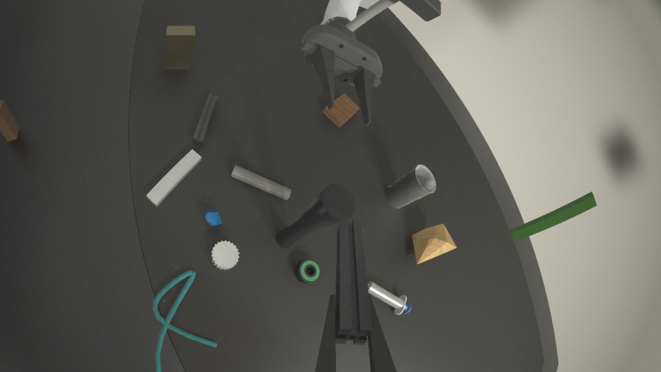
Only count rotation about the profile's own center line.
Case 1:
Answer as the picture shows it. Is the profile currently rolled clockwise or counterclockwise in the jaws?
Clockwise
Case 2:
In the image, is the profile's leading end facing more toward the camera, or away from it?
Away
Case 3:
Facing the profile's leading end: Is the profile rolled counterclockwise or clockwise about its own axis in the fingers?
Counterclockwise
